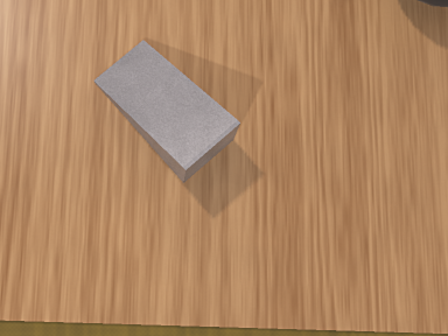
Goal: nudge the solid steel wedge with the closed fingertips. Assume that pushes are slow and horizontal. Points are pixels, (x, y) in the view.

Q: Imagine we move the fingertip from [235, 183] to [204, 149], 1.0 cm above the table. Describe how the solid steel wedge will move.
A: It slides along with almost no turn.
